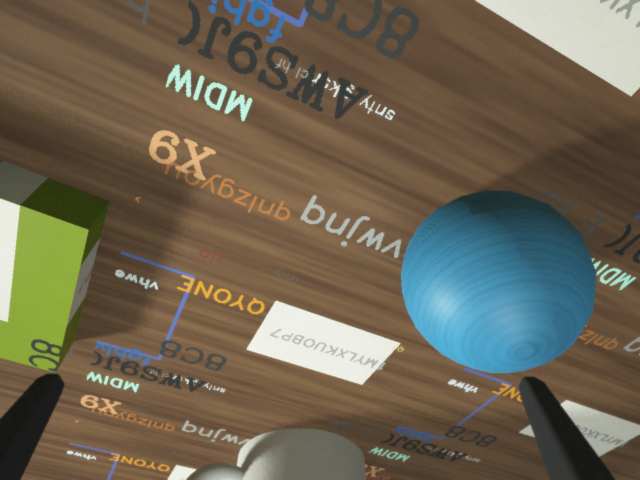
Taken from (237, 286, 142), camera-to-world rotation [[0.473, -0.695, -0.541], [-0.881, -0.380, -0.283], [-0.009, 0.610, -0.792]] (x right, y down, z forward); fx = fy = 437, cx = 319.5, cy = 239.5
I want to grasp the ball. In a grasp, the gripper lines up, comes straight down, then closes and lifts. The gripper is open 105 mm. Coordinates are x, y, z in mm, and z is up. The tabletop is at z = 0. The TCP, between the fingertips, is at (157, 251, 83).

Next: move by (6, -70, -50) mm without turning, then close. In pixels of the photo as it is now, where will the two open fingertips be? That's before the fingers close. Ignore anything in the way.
(335, 307) and (630, 309)

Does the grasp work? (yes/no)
yes
